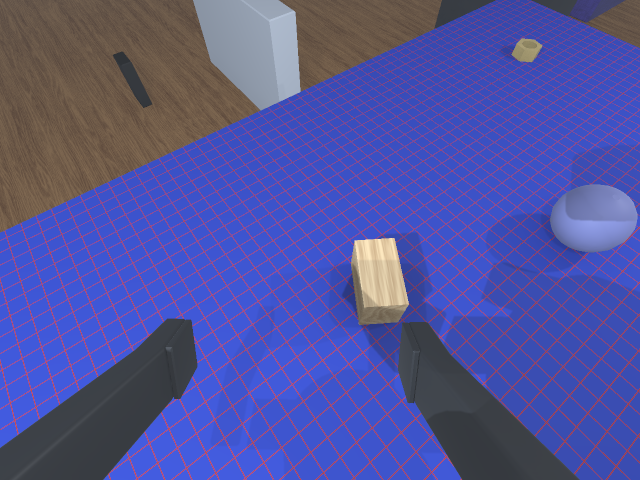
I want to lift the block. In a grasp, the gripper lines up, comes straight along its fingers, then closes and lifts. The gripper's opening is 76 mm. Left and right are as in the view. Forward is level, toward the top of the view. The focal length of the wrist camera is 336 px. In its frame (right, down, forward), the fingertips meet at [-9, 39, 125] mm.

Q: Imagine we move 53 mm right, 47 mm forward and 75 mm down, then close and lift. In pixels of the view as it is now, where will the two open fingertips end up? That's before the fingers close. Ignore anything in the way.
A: [330, 299] and [450, 300]

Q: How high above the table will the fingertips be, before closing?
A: 35 mm

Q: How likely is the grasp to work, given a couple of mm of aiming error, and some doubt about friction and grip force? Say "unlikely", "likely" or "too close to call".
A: too close to call

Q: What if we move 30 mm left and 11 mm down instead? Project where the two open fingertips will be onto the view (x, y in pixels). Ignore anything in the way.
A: [129, 350] and [319, 353]

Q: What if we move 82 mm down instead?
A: [240, 379] and [372, 381]

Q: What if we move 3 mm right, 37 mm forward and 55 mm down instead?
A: [244, 302] and [378, 304]

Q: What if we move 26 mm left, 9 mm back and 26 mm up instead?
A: [73, 351] and [331, 355]

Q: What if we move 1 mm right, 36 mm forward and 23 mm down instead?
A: [227, 281] and [383, 283]

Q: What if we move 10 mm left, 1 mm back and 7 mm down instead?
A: [175, 350] and [370, 353]

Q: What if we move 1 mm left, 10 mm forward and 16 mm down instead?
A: [210, 328] and [387, 330]

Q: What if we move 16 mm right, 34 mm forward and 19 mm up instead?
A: [239, 238] and [441, 241]
